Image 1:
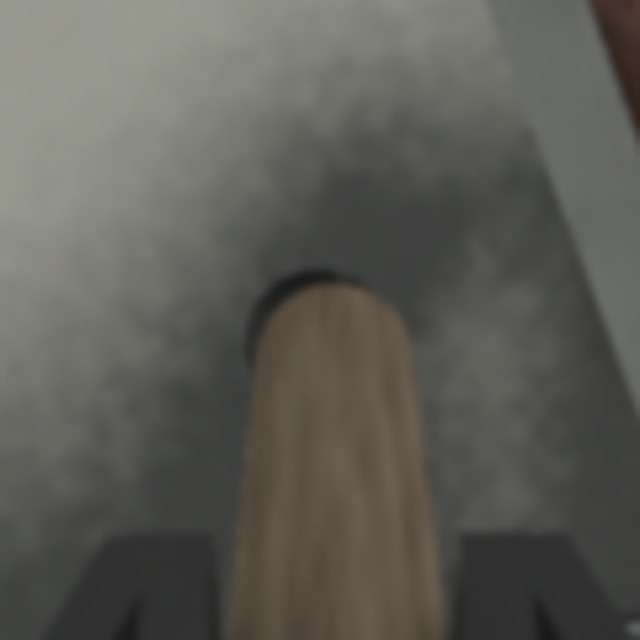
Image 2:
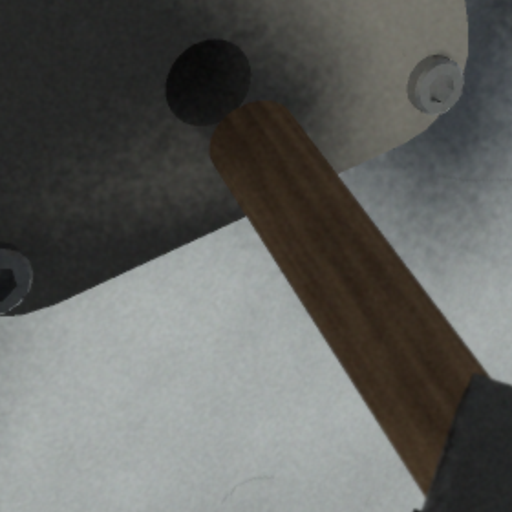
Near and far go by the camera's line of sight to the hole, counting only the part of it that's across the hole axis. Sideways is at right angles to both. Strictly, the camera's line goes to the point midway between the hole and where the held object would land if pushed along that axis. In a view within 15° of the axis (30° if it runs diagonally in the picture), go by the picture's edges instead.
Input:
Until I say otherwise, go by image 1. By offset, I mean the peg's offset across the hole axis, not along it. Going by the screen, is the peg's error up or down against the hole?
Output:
The error is up on the screen.
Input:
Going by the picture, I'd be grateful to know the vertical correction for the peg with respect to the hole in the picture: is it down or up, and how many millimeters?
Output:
Down, 1.1 mm
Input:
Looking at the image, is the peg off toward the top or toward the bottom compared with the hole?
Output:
It's off toward the top of the image.
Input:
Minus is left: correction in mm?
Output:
-2.7 mm
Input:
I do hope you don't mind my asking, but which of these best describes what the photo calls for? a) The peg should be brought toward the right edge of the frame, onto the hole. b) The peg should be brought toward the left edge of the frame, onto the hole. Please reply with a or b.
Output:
b
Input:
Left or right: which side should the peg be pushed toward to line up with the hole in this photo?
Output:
left
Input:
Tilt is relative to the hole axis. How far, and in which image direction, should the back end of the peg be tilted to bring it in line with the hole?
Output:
13° to the left
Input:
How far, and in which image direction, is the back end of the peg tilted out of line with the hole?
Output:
13° to the right
